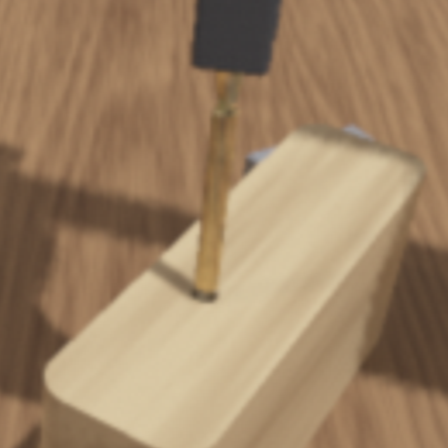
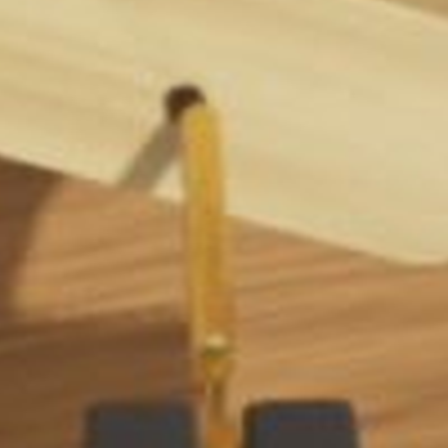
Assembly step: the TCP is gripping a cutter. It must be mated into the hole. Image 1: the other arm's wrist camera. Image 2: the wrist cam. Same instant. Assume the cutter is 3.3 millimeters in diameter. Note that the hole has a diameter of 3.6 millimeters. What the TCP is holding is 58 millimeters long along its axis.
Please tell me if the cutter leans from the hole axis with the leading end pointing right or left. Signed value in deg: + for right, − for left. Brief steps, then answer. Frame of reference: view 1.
Leading end at [206, 286]
20 mm back along its center line: [220, 153]
If it were straight, that would be at [226, 158]
The difference has a component of 6.8 px left
At about 8.08 px/mm, that's 6.8 / 8.08 = 0.8 mm
Its rear end leans asin(0.8 / 20) = 2° that way, so its leading end points right
Answer: 2
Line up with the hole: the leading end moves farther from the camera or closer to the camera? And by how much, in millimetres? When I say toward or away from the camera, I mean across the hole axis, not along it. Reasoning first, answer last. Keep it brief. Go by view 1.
View 1: leading end at [206, 286], hole at [204, 293]
View 2: leading end at [199, 119], hole at [184, 105]
Let g be the gap along the axis, d the offset away from view 1's camera, and s the offset to the right in view 1
s ≈ 0.0 mm
In view 1 it looks 1.0 mm out along the axis: 0.8 g + 0.61 d = 1.0
In view 2 it looks 1.1 mm across the axis (right is positive): -1.0 d + 0.08 s = 1.1
Solving: g = 2.1 mm, d = -1.1 mm
Answer: 1.1 mm farther
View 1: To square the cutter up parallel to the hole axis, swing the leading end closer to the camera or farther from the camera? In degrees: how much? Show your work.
Leading end at [206, 286]
20 mm back along its center line: [220, 153]
If it were straight, that would be at [226, 158]
The difference has a component of 4.4 px farther from the camera
At about 4.04 px/mm, that's 4.4 / 4.04 = 1.1 mm
Its rear end leans asin(1.1 / 20) = 3° that way, so its leading end points closer to the camera
Answer: 3° farther
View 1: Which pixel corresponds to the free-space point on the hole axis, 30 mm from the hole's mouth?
[236, 98]
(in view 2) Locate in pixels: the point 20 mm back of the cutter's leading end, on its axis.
[210, 295]
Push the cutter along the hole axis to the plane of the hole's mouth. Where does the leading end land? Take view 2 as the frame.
[197, 104]
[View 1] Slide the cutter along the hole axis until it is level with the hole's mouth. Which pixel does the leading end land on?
[204, 298]
